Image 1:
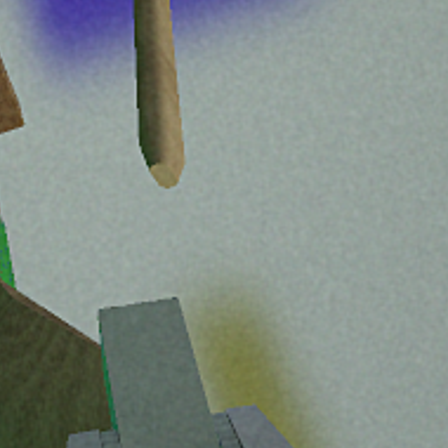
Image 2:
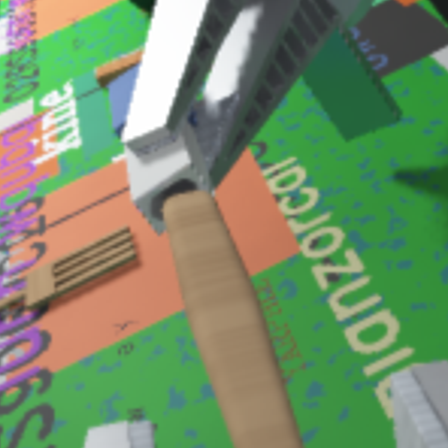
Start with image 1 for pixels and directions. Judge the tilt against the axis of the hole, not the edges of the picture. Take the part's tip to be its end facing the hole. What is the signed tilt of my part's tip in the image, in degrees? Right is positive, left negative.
-10°
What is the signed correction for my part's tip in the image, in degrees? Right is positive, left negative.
10°
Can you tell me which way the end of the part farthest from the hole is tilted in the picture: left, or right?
Right
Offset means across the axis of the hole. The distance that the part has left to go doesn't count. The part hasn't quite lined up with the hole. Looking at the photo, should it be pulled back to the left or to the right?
It should be pulled back to the left.
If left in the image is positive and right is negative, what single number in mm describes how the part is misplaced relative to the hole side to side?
-8 mm
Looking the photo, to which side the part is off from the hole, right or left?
Right
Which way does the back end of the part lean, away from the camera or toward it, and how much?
Toward the camera, 3 degrees.
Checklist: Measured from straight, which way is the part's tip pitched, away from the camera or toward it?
The tip is pitched 3° away from the camera.
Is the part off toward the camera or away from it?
toward
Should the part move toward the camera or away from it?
away
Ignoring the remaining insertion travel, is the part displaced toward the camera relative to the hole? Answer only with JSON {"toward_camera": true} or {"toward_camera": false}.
{"toward_camera": true}
